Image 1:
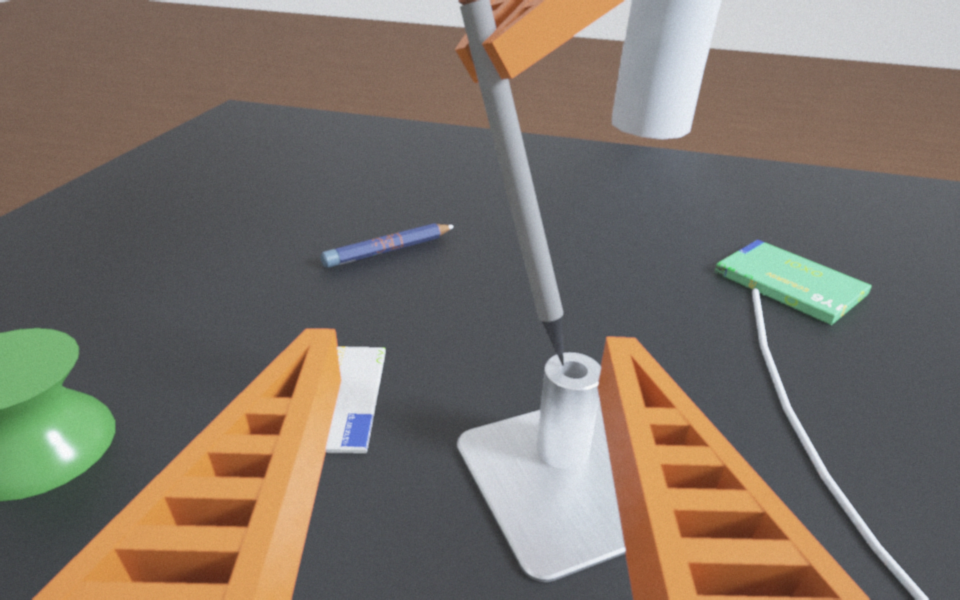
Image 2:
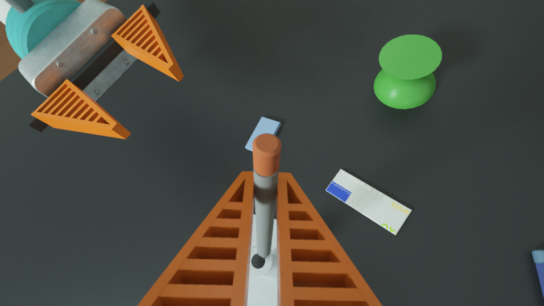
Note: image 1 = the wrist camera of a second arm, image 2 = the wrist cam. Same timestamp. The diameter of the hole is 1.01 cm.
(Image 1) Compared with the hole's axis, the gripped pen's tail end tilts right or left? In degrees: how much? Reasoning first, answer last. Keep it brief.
Leading end at x=562, y=365
50 mm back along its center line: x=531, y=237
If it were straight, that would be at x=579, y=242
The difference has a component of 48.2 px left
At about 3.1 px/mm, that's 48.2 / 3.1 = 15.5 mm
Its tail end leans asin(15.5 / 50) = 18° that way, so its leading end points right
Answer: 18° left

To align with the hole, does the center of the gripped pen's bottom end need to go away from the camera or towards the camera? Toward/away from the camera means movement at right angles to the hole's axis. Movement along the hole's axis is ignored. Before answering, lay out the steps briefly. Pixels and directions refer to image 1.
Image 1: leading end at x=562, y=365, hole at x=574, y=369
Image 2: leading end at x=263, y=258, hole at x=258, y=260
Let g be the gap along the axis, d the offset away from image 1's camera, and s the offset to the right in image 1
s ≈ -4.1 mm
In image 1 it looks 1.1 mm out along the axis: 0.78 g + 0.62 d + 0.01 s = 1.1
In image 2 it looks -3.1 mm out along the axis: 0.32 g - 0.8 d + 0.51 s = -3.1
Solving: g = 0.3 mm, d = 1.4 mm
Answer: Towards

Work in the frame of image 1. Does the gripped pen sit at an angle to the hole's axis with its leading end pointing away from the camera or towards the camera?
Towards
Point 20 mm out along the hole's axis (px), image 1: x=580, y=324
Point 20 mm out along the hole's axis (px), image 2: x=248, y=257
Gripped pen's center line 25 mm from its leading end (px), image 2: x=264, y=248
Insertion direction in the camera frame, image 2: [0.27, 0.41, 0.87]
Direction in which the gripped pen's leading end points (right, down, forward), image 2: [-0.03, 0.54, 0.84]
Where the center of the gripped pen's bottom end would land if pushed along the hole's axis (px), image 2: x=263, y=258
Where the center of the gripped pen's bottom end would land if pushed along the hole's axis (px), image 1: x=562, y=365

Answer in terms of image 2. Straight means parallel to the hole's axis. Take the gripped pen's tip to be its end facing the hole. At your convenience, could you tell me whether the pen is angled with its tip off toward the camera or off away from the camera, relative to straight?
Away

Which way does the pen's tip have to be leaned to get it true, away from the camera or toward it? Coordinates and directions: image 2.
Toward
